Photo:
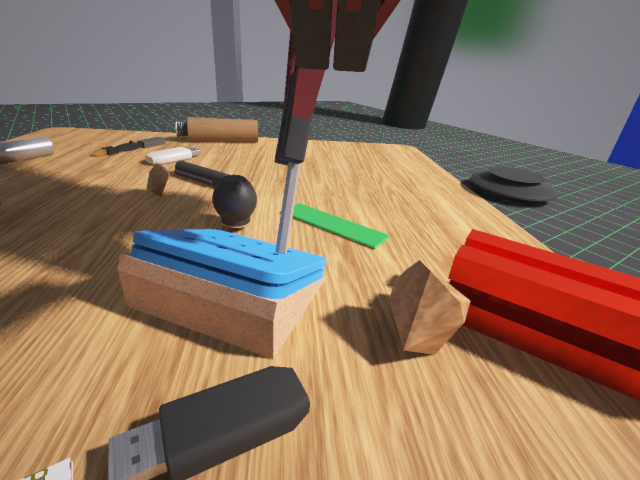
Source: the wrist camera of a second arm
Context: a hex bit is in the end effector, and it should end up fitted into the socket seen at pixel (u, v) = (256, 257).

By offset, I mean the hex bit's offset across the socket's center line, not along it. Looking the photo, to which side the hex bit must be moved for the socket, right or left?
Left

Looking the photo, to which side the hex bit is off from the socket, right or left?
Right

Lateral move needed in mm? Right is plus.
-8.6 mm

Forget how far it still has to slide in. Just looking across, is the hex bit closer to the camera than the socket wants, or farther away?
closer

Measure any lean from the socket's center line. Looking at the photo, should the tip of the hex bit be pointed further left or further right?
It should be pointed further left.

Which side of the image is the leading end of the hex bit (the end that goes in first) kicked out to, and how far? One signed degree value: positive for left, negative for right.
-2.6°
